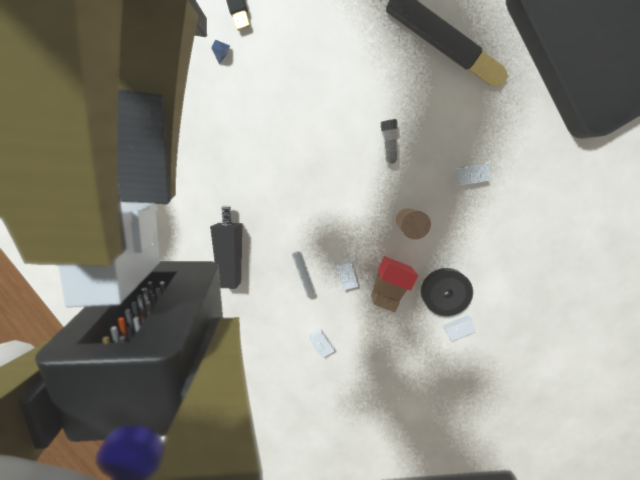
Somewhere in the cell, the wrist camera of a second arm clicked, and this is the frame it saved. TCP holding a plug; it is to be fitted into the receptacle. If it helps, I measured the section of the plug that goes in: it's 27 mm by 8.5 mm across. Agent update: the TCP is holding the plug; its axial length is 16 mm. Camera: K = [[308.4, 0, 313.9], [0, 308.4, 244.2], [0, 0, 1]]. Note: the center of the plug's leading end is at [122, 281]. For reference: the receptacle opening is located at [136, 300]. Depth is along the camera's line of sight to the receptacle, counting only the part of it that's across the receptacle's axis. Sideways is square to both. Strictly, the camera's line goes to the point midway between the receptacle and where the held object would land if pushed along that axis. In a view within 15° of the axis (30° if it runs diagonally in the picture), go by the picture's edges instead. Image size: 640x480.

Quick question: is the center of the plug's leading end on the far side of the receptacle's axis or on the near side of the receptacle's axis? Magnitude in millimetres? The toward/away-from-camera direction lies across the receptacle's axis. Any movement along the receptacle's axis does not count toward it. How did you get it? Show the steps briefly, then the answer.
Leading end at [122, 281], receptacle at [136, 300]
Gap along the axis ≈ 4.2 mm
Pushed straight in, it lands at [126, 297]
Its miss has a component of 5.4 px to the far side
Scale that way ≈ 2.2 px/mm
Offset = 5.4 / 2.2 = 2.5 mm
Answer: 2.5 mm to the far side
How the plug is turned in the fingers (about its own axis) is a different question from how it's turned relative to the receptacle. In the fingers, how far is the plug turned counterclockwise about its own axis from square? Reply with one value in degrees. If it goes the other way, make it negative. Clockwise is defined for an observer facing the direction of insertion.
3
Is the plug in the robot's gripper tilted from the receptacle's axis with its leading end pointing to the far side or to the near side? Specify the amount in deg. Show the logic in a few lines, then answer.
Leading end at [122, 281]
10 mm back along its center line: [117, 235]
If it were straight, that would be at [112, 238]
The difference has a component of 2.4 px to the far side
At about 1.58 px/mm, that's 2.4 / 1.58 = 1.5 mm
Its tail end leans asin(1.5 / 10) = 9° that way, so its leading end points to the near side
Answer: 9 degrees to the near side
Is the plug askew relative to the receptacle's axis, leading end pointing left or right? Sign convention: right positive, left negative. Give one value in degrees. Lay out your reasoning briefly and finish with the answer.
Leading end at [122, 281]
10 mm back along its center line: [117, 235]
If it were straight, that would be at [112, 238]
The difference has a component of 5.1 px right
At about 5.71 px/mm, that's 5.1 / 5.71 = 0.9 mm
Its tail end leans asin(0.9 / 10) = 5° that way, so its leading end points left
Answer: -5
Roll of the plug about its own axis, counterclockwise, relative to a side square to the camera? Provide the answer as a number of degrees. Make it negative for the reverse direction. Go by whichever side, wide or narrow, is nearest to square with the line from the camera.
-21
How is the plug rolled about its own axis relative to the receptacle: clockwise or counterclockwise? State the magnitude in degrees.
7 degrees counterclockwise
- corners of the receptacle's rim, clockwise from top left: [141, 271], [177, 271], [129, 342], [75, 344]
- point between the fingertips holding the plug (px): [123, 222]
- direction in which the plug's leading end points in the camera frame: [-0.03, 0.98, 0.22]
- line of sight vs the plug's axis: 73 degrees
